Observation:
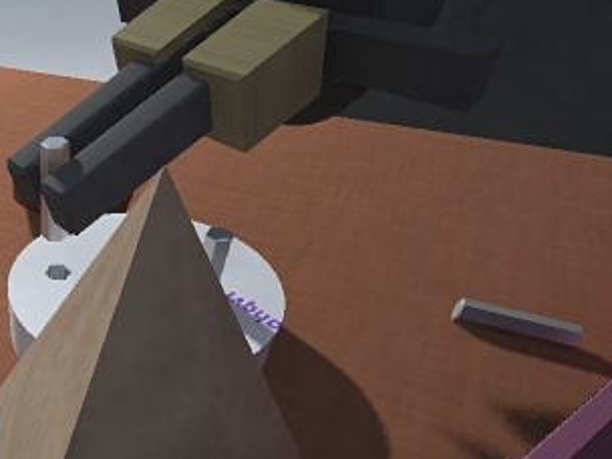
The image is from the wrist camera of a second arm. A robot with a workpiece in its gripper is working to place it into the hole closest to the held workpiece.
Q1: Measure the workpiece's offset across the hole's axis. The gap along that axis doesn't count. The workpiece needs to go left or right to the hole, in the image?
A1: Right
